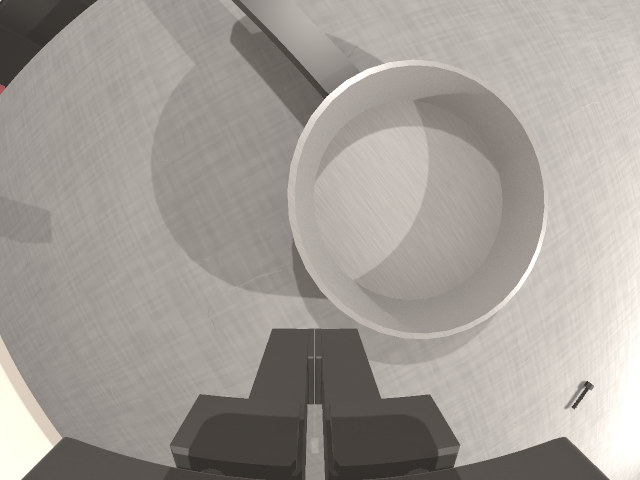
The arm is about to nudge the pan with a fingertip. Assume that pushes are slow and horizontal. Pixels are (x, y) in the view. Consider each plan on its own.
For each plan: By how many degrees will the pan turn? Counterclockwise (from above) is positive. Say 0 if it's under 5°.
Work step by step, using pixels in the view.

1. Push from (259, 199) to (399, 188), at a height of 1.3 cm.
Center of mass: (414, 188)
The line of the push goes through the center of mass.
That leaves almost no lever to turn it.
Answer: 0

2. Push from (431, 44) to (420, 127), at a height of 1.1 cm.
Center of mass: (414, 188)
Looking along the push, its line passes 0.2 cm right of the center of mass.
That leaves almost no lever to turn it.
Answer: 0

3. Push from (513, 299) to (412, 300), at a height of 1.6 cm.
Center of mass: (414, 188)
Looking along the push, its line passes 6.7 cm left of the center of mass.
Pushing on the left turns it clockwise.
Answer: -34
